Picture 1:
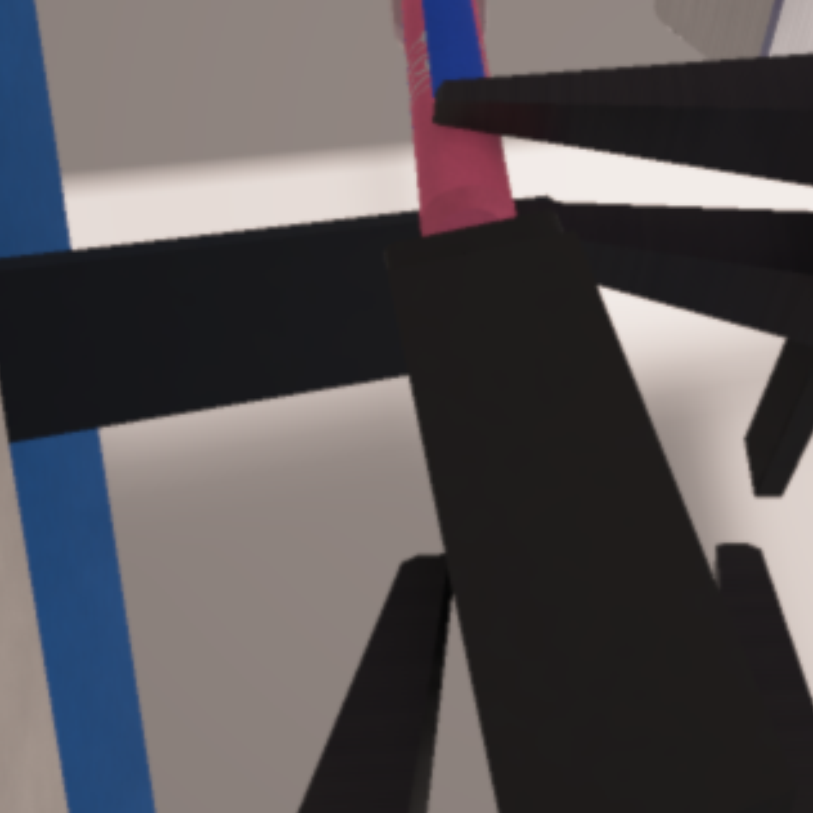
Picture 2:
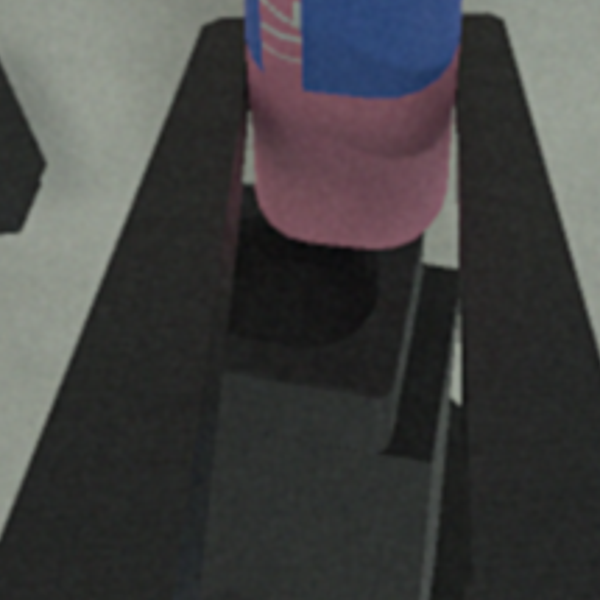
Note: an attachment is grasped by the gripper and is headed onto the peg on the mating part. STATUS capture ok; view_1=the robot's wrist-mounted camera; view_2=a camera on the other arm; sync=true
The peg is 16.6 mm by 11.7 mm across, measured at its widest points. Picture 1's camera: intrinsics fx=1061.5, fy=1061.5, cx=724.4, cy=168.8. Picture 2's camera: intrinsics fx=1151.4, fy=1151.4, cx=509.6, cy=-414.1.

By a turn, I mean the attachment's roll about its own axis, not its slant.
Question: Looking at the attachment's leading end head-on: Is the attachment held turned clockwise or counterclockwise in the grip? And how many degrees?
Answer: 0°
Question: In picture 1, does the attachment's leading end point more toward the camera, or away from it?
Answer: away
